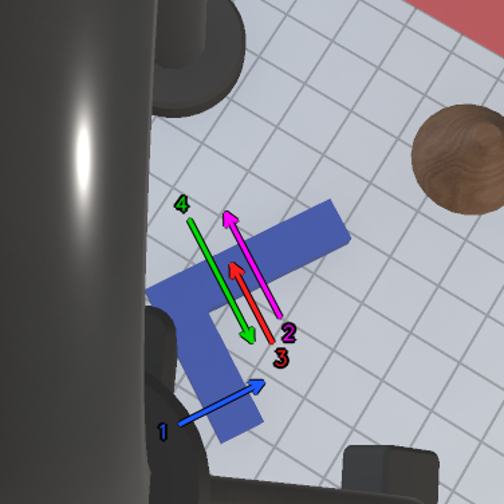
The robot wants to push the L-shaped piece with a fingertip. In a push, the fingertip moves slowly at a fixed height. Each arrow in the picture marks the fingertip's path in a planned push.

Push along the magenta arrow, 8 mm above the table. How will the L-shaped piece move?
It slides, and turns counterclockwise by about 40° (seen from above).
